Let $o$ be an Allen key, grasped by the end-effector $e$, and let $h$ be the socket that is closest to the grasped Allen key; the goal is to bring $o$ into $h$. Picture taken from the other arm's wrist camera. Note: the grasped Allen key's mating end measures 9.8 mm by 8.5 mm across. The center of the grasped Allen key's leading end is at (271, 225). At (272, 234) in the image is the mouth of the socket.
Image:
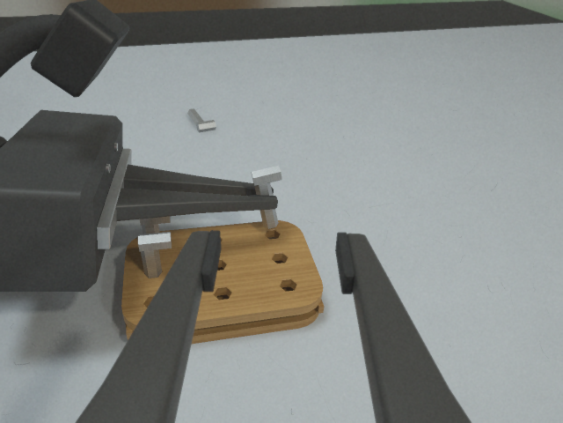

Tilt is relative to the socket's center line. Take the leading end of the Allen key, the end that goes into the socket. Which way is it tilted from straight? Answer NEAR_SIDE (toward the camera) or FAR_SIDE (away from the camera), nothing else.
NEAR_SIDE
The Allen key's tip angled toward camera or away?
toward
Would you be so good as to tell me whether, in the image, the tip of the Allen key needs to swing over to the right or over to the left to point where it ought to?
It needs to swing 13° over to the left.
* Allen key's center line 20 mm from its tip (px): (265, 198)
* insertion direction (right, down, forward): [-0.05, 0.80, 0.60]
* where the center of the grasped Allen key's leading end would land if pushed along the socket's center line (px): (270, 234)
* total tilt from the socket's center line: 15°
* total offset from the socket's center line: 1 mm
